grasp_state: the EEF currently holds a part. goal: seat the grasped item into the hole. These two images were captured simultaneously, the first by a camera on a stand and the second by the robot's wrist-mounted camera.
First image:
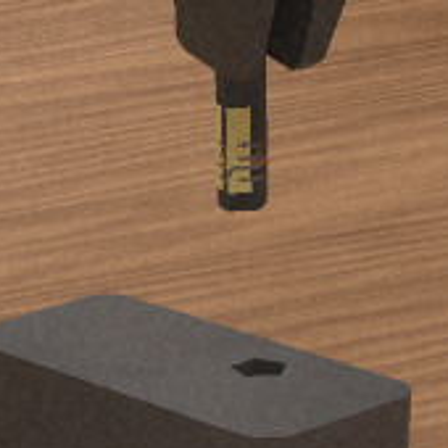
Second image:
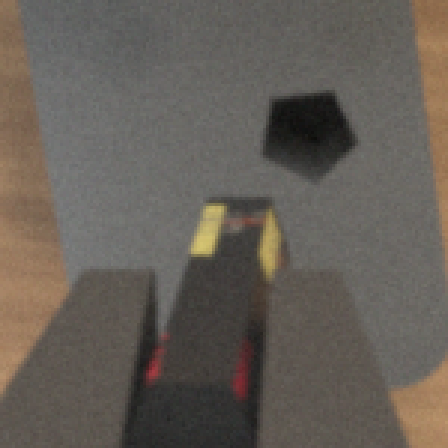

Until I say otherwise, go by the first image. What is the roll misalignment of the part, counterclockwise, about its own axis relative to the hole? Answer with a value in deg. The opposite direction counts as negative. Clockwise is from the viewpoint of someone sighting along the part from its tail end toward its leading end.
-8
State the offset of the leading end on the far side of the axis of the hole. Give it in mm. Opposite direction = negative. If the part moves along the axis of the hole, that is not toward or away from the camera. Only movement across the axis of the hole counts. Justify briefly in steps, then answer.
The first image: leading end at (243, 205), hole at (259, 367)
The second image: leading end at (240, 239), hole at (307, 135)
Let g be the gap along the axis, d the offset away from the first image's camera, and s the offset to the right in the first image
s ≈ -3.3 mm
In the first image it looks 25.4 mm out along the axis: 0.94 g + 0.33 d = 25.4
In the second image it looks 8.3 mm out along the axis: 0.26 g - 0.81 d + 0.53 s = 8.3
Solving: g = 28.2 mm, d = -3.4 mm
Answer: -3.4
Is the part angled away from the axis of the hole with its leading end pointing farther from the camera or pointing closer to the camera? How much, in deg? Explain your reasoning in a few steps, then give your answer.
Leading end at (243, 205)
10 mm back along its center line: (242, 143)
If it were straight, that would be at (244, 143)
The difference has a component of 0.7 px farther from the camera
At about 1.72 px/mm, that's 0.7 / 1.72 = 0.4 mm
Its tail end leans asin(0.4 / 10) = 2° that way, so its leading end points closer to the camera
Answer: 2 degrees closer
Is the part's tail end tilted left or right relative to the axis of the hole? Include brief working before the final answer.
Leading end at (243, 205)
10 mm back along its center line: (242, 143)
If it were straight, that would be at (244, 143)
The difference has a component of 2.9 px left
At about 6.56 px/mm, that's 2.9 / 6.56 = 0.4 mm
Its tail end leans asin(0.4 / 10) = 2° that way, so its leading end points right
Answer: left
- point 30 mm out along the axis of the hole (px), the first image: (265, 188)
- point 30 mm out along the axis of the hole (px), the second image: (300, 239)
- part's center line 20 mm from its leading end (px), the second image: (221, 315)
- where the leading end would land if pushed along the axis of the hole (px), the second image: (256, 141)
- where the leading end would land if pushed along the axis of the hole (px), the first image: (238, 374)
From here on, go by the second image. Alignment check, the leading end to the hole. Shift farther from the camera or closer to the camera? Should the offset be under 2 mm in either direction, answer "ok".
ok
